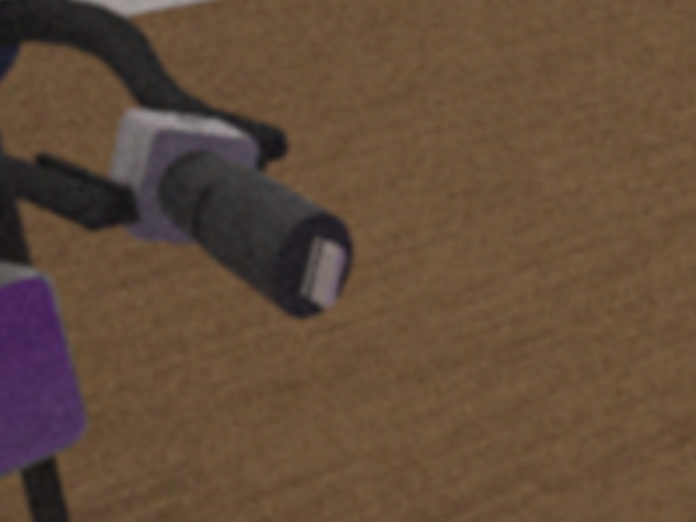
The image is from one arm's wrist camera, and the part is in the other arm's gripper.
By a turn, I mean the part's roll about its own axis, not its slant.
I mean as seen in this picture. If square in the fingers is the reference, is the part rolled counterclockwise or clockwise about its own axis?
clockwise
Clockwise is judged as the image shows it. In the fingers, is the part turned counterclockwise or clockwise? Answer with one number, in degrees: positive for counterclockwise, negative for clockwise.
-23.9
